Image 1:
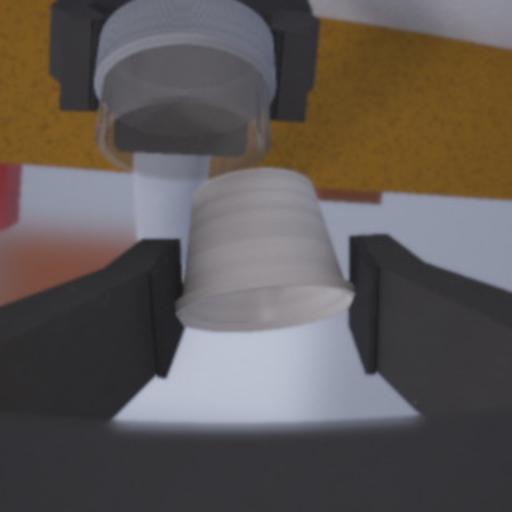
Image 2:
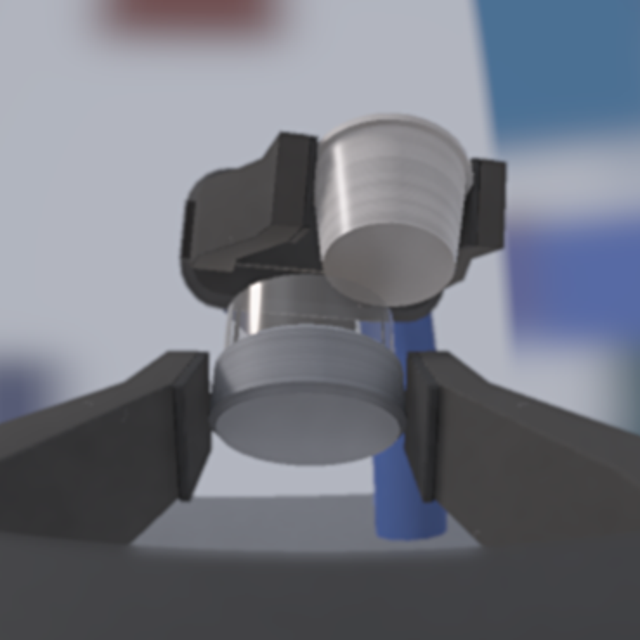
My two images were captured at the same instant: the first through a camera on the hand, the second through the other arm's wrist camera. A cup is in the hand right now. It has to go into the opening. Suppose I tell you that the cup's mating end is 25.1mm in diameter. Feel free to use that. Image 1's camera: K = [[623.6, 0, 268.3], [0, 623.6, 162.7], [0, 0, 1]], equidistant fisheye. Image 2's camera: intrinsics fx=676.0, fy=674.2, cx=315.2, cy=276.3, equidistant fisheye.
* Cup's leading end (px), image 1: [253, 196]
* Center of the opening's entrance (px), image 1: [183, 144]
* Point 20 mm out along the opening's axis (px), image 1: [181, 244]
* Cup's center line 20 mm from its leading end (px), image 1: [263, 289]
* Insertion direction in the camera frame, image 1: [-0.04, -0.89, 0.46]
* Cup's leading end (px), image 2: [388, 267]
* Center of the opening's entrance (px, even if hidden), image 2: [309, 324]
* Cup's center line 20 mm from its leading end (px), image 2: [389, 193]
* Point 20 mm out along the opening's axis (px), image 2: [310, 247]
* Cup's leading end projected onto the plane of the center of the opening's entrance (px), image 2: [390, 286]
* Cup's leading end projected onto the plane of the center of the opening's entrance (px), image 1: [252, 177]
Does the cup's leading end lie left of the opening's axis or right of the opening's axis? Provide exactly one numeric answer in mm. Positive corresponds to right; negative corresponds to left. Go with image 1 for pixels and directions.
14
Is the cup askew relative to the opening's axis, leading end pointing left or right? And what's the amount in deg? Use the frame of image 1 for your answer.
Left, 4°
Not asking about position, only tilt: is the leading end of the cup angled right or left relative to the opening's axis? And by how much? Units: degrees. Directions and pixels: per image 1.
Left, 4°
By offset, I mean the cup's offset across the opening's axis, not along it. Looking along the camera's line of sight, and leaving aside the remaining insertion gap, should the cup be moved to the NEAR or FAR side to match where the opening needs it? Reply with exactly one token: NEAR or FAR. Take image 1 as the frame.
NEAR
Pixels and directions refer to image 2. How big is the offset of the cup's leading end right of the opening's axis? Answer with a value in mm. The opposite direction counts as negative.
16
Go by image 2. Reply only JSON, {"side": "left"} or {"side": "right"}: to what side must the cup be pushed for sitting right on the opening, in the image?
{"side": "left"}
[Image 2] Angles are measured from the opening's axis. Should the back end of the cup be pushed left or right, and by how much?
Left, 4°
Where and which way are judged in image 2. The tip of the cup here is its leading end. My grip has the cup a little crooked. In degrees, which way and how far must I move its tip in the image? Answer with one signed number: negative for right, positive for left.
-4°
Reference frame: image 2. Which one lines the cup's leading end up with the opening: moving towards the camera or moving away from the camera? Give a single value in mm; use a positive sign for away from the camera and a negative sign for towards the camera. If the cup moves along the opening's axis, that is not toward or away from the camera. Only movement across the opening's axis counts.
12
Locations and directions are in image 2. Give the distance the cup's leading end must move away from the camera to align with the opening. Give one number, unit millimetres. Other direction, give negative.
12
